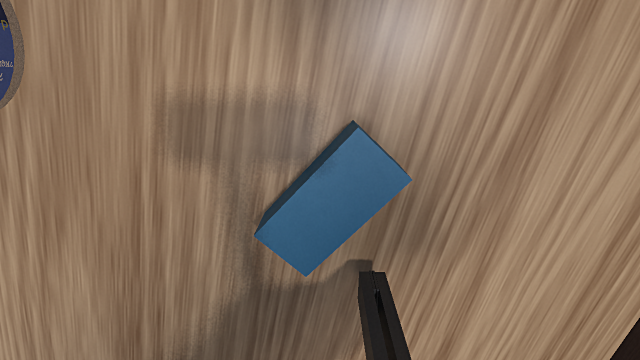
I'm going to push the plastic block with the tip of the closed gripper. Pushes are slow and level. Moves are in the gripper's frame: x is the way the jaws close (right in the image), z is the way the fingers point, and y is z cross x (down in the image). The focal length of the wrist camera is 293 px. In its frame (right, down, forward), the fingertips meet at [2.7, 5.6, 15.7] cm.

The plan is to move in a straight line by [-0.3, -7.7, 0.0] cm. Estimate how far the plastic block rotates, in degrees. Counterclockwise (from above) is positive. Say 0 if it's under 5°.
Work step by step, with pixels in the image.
The push goes from [370, 283] to [375, 142].
In the image, it goes mostly up.
The center of mass is at [329, 198].
The push's line passes right of the center of mass.
Pushing up, right of the center of mass, turns it counterclockwise.
Answer: 32

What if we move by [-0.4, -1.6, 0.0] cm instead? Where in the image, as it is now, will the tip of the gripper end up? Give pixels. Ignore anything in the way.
[365, 258]
